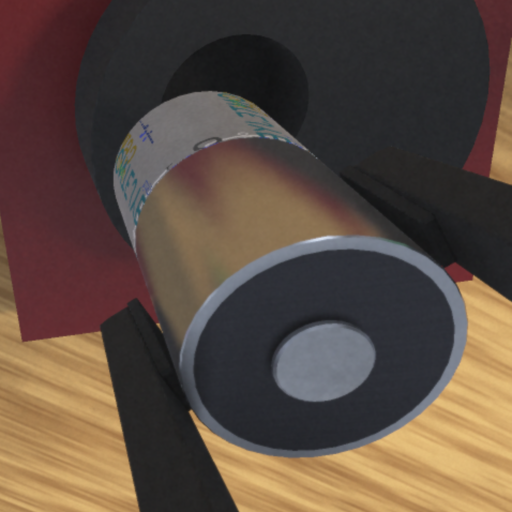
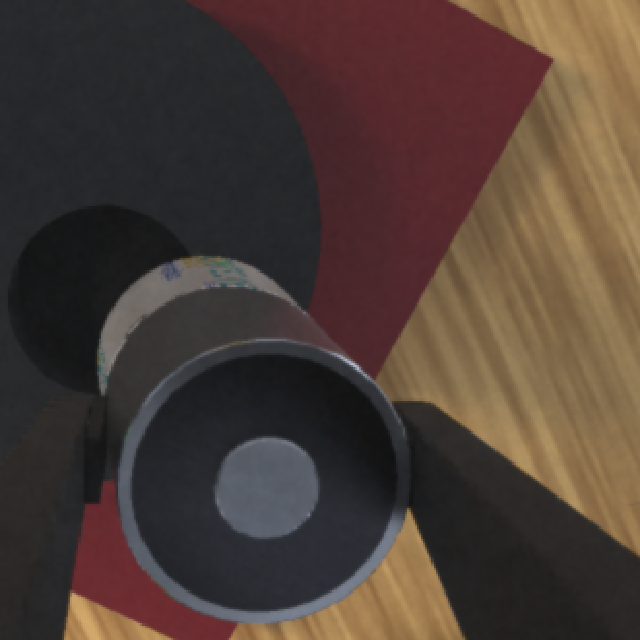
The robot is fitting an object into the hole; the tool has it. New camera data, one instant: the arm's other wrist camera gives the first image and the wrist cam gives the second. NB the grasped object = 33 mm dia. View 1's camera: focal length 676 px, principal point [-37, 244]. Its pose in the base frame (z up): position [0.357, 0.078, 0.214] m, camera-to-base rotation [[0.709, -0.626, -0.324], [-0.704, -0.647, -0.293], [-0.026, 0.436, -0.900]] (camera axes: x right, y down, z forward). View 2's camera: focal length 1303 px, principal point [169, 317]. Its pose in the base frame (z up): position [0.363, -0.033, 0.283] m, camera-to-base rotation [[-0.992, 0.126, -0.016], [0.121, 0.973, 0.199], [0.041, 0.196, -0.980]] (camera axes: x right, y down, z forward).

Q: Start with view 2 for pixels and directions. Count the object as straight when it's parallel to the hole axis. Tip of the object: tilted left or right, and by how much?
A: Left by 3°
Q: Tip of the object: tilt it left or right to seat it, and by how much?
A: Right by 3°
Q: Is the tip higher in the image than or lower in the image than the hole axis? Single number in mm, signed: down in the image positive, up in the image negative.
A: 4.5
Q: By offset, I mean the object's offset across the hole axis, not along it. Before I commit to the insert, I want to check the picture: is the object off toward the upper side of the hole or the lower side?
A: It's off toward the lower side in the picture.
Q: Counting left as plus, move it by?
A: 15.5 mm
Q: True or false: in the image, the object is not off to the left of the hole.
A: True
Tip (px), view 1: [196, 172]
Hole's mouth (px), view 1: [233, 109]
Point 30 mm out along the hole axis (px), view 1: [285, 150]
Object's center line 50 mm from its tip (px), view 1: [287, 308]
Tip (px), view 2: [203, 360]
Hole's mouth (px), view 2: [105, 301]
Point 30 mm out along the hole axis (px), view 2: [103, 338]
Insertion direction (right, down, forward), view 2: [-0.04, -0.20, 0.98]
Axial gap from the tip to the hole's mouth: 26.4 mm
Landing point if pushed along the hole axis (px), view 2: [193, 326]
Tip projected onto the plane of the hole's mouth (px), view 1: [164, 134]
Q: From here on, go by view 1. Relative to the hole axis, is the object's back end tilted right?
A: No
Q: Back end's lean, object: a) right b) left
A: b
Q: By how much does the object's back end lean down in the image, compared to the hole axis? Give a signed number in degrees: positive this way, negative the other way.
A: 2
